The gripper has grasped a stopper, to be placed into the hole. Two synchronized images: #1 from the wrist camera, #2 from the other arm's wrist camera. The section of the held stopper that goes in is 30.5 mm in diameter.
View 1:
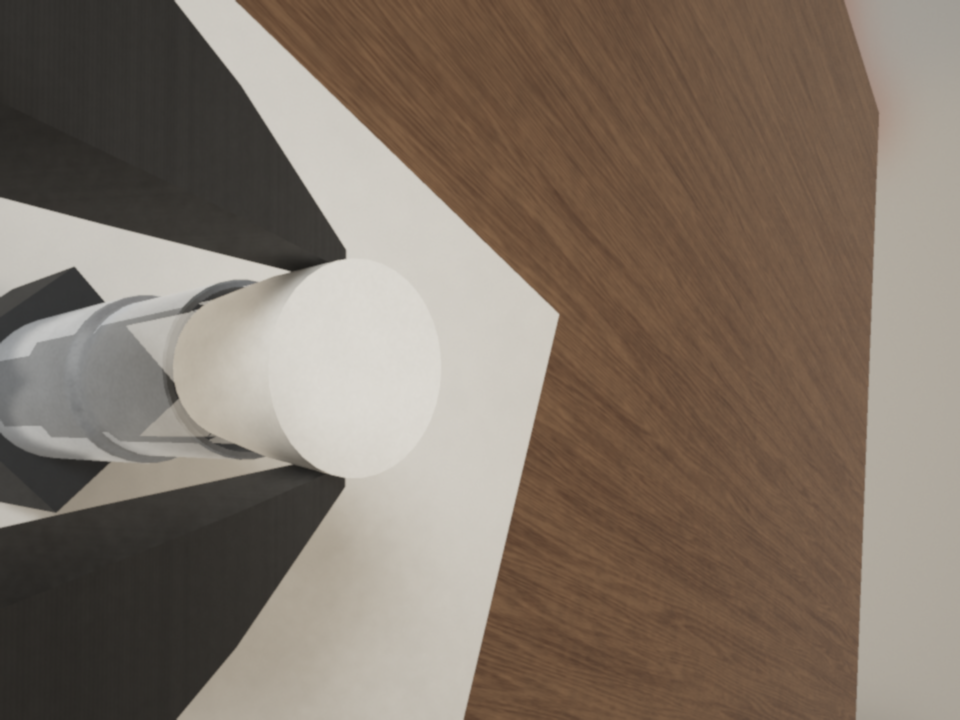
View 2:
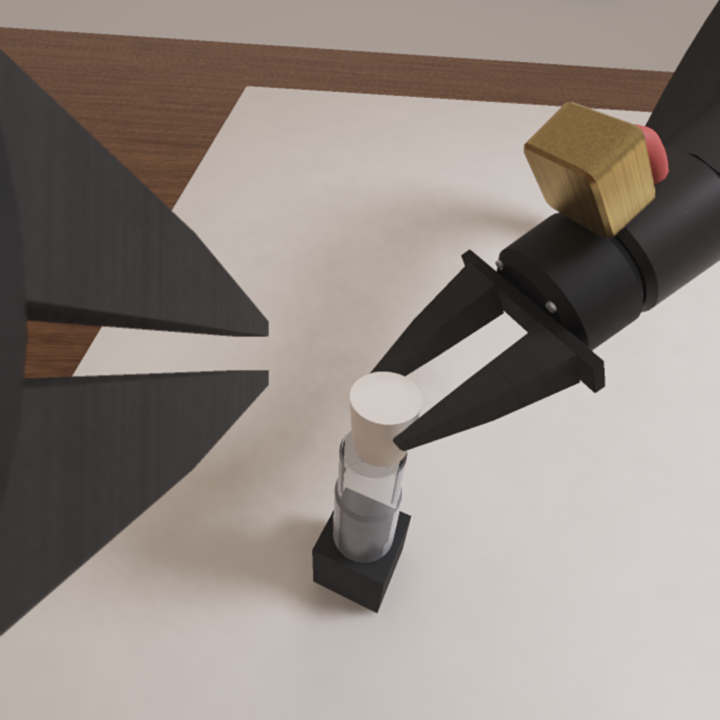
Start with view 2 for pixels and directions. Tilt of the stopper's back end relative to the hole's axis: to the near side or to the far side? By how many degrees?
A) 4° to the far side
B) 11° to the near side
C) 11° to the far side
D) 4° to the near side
A

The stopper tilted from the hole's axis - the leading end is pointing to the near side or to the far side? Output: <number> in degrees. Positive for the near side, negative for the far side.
4

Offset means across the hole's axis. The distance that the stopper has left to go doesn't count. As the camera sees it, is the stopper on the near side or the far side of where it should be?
the far side

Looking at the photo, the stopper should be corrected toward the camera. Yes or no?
Yes

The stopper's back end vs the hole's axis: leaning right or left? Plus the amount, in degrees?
Left, 1°
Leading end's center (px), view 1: [245, 366]
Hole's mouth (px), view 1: [251, 368]
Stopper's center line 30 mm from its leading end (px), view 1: [351, 368]
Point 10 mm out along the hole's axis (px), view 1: [283, 365]
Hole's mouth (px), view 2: [373, 450]
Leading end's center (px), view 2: [380, 444]
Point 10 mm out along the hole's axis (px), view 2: [374, 438]
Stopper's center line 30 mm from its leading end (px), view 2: [385, 401]
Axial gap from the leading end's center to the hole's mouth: 3.4 mm
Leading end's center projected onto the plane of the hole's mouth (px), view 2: [380, 448]
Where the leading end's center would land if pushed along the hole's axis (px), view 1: [234, 367]

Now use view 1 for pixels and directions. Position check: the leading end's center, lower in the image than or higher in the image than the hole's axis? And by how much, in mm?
Higher, 0.5 mm

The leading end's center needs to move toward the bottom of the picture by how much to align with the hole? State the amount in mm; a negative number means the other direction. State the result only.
0.5
